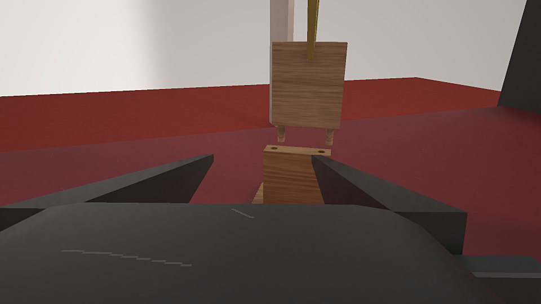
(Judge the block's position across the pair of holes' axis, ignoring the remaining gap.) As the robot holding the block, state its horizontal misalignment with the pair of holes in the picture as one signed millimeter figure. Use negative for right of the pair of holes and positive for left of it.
-5.5 mm
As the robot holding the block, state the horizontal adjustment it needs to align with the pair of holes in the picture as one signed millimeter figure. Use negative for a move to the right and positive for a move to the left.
+5.5 mm
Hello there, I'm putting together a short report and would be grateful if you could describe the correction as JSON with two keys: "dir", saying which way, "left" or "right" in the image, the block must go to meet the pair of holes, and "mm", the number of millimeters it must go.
{"dir": "left", "mm": 5.5}
